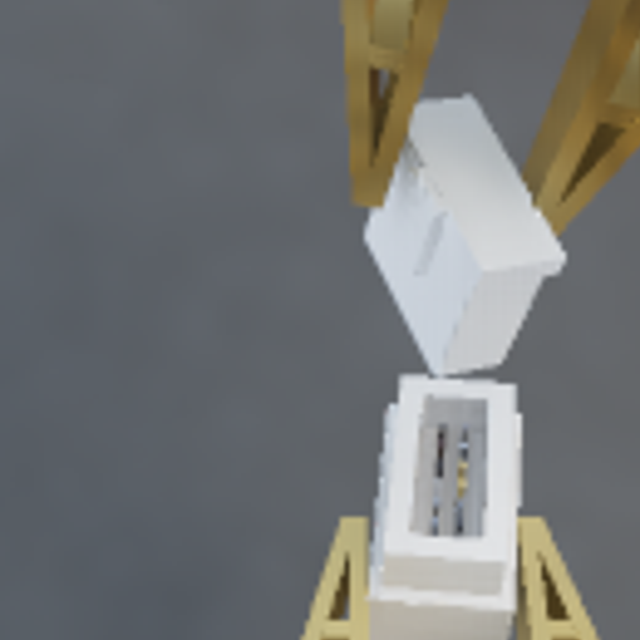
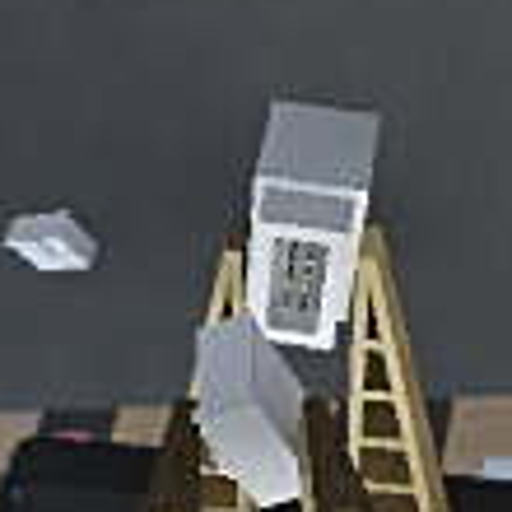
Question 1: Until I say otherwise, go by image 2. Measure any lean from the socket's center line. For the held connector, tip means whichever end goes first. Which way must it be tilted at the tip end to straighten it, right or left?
right

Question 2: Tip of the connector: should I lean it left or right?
Right.

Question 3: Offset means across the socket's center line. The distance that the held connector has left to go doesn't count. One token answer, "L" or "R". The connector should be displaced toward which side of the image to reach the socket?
R

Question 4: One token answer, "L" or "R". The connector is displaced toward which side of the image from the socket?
L

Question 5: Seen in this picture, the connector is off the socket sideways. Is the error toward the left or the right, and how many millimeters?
Toward the left, 3.7 mm

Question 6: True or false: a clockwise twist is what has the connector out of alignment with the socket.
False

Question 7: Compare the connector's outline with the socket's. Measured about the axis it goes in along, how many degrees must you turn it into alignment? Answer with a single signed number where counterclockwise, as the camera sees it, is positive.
-28 degrees

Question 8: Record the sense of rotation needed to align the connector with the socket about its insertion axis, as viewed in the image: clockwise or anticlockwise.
clockwise

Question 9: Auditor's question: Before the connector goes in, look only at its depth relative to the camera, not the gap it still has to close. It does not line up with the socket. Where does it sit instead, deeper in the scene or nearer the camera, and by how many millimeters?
Nearer the camera, 5.2 mm

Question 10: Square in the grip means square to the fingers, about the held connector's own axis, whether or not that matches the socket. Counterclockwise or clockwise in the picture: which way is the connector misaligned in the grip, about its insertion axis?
counterclockwise

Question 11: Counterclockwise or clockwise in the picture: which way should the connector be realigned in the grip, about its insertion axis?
clockwise
